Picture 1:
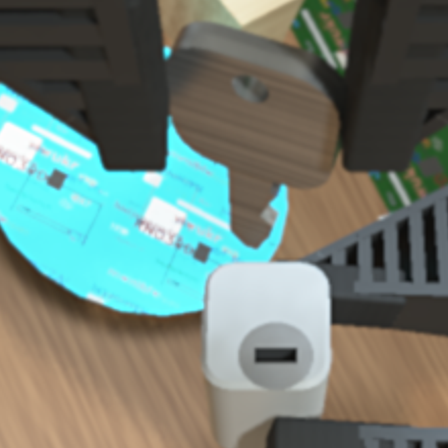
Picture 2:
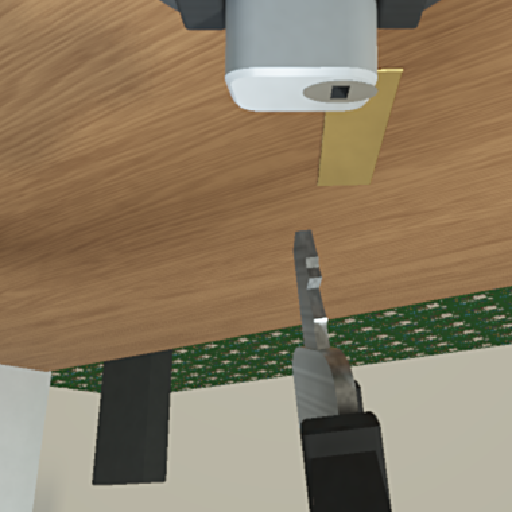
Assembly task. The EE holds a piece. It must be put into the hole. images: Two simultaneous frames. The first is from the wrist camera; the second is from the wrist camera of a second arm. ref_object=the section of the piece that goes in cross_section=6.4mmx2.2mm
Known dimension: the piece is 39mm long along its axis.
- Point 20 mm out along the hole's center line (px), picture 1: (278, 289)
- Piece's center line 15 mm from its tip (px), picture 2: (314, 321)
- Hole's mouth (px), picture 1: (275, 355)
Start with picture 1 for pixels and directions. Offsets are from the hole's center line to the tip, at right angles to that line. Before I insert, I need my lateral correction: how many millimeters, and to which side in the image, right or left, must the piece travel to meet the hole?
3.5 mm, right
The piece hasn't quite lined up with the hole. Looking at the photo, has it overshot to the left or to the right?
It has overshot to the left.
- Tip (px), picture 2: (303, 230)
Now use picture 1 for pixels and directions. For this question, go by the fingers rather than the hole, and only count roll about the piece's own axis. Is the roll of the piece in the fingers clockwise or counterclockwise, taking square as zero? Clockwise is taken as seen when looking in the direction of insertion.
Clockwise
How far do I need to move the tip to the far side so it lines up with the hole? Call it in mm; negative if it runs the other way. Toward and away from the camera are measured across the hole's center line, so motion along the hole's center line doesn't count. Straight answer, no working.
-6.1
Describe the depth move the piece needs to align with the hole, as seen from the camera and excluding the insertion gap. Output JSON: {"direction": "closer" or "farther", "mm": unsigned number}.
{"direction": "closer", "mm": 6.1}
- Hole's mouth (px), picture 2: (339, 92)
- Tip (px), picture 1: (253, 241)
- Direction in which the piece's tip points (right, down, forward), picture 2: [-0.12, -0.99, 0.11]
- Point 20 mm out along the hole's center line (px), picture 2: (340, 213)
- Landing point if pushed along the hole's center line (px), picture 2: (302, 98)
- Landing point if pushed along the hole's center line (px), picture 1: (254, 322)
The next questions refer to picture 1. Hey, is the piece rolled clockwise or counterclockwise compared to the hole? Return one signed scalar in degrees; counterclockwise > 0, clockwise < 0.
-20
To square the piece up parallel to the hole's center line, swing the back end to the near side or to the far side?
Far side
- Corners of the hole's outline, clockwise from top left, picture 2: (332, 85), (350, 85), (346, 98), (330, 98)
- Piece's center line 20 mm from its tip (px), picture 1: (254, 159)
